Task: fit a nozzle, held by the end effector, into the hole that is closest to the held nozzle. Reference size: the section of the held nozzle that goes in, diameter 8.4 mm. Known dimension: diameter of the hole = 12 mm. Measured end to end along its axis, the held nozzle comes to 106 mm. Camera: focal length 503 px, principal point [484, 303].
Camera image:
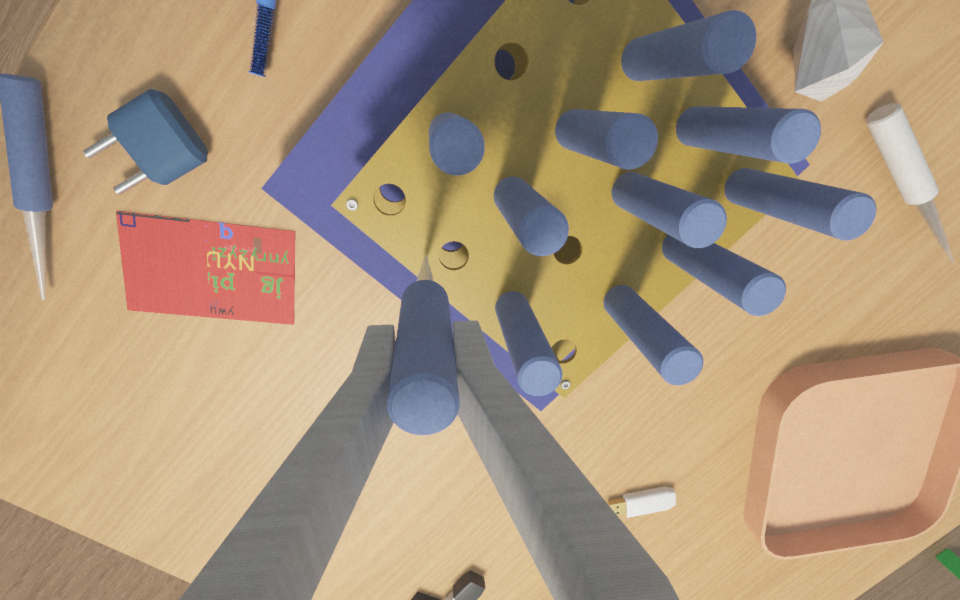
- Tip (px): [425, 257]
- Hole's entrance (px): [453, 255]
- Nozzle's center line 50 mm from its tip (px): [425, 303]
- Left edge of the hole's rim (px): [438, 257]
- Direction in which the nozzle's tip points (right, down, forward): [-0.10, -0.36, 0.93]
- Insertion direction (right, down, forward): [-0.10, -0.37, 0.92]
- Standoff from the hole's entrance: 1.7 mm
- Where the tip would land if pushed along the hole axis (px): [425, 256]
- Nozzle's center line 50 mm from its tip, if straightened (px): [425, 306]
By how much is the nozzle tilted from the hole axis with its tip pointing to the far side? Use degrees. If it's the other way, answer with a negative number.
+1
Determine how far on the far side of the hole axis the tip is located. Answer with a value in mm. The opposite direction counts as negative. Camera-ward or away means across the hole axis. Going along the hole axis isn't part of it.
-0.6
